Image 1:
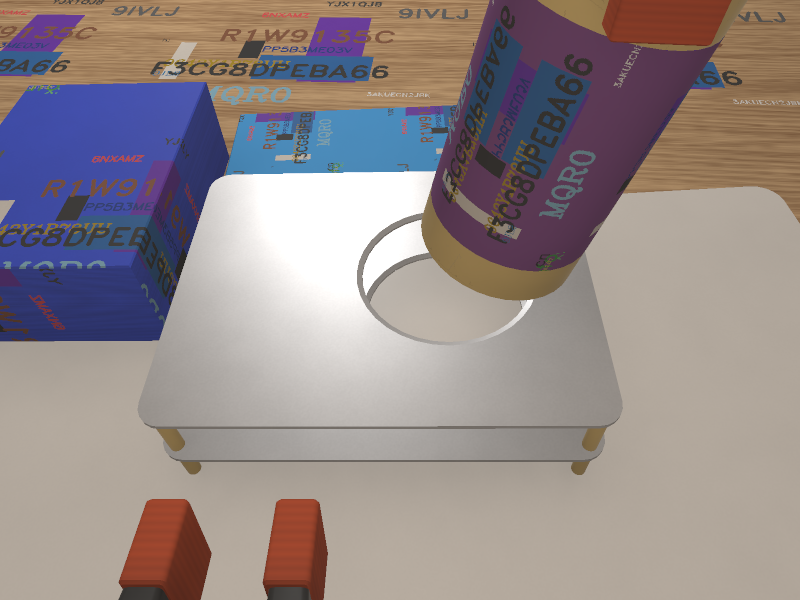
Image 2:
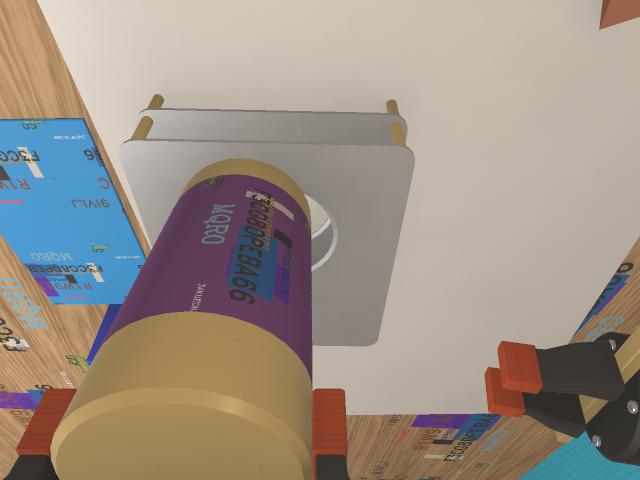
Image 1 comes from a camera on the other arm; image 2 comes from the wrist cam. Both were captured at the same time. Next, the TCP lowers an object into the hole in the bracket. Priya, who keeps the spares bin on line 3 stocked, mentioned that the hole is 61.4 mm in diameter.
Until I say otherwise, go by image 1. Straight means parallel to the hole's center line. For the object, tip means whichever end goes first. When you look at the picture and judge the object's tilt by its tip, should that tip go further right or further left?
The tip should go further right.

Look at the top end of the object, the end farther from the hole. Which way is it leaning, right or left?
Right

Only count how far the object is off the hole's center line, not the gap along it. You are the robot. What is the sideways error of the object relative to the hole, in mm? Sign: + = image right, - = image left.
+17 mm

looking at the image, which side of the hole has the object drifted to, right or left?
right

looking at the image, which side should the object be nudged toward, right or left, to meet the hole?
left

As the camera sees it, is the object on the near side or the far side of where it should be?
the far side

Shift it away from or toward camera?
Toward

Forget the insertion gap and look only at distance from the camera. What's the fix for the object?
Move it toward the camera.
